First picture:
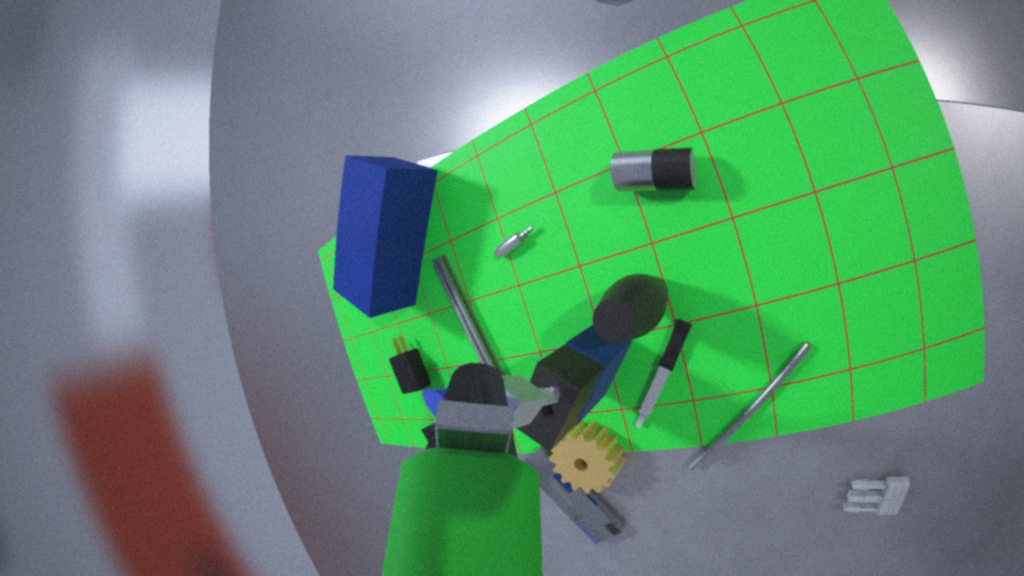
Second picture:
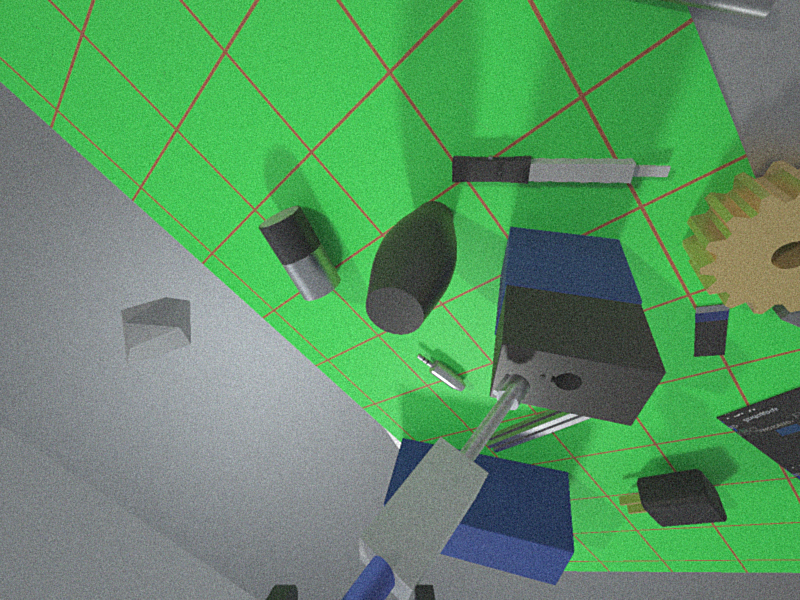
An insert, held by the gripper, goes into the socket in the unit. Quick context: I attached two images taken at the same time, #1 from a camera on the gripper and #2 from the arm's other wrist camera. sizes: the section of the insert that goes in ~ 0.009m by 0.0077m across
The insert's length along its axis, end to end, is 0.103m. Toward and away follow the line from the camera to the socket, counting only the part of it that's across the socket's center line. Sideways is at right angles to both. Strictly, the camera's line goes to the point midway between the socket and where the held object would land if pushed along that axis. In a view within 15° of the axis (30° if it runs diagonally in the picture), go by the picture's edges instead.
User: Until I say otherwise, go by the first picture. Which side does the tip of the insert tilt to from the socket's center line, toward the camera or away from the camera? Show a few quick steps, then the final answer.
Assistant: Tip at (552, 394)
50 mm back along its center line: (515, 401)
If it were straight, that would be at (496, 438)
The difference has a component of 30.8 px toward the camera
At about 1.6 px/mm, that's 30.8 / 1.6 = 19.2 mm
Its tail end leans asin(19.2 / 50) = 23° that way, so its tip points away from the camera
So: away

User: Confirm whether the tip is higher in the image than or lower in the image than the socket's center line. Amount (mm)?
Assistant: higher, 5.0 mm

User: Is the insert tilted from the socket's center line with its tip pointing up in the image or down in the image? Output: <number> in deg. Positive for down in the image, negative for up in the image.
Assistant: 8

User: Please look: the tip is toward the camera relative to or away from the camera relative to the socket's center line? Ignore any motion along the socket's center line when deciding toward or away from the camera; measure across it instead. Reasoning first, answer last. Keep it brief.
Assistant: The first picture: tip at (552, 394), socket at (547, 410)
The second picture: tip at (519, 383), socket at (568, 381)
Let g be the gap along the axis, d the offset away from the first picture's camera, and s the offset downward in the first picture
s ≈ -5.0 mm
In the first picture it looks -8.1 mm out along the axis: 0.66 g + 0.75 d + 0.01 s = -8.1
In the second picture it looks -15.2 mm across the axis (right is positive): 0.78 d + 0.63 s = -15.2
Solving: g = 5.4 mm, d = -15.4 mm
So: toward

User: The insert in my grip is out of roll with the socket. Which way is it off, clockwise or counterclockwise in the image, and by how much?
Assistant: Clockwise, by 5°.

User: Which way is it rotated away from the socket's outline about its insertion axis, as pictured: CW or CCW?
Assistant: CW
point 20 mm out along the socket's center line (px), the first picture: (527, 426)
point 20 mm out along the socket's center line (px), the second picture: (573, 432)
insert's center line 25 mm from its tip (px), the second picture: (482, 434)
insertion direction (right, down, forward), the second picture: [0.26, -0.60, 0.76]
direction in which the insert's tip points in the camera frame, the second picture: [0.63, -0.48, 0.61]
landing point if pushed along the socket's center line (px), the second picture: (519, 371)
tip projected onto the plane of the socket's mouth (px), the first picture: (557, 390)

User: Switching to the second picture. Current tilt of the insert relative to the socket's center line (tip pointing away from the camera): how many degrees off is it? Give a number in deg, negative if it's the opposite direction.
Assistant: 6

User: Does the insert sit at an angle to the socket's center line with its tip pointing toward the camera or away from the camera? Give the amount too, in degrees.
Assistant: away, 6°
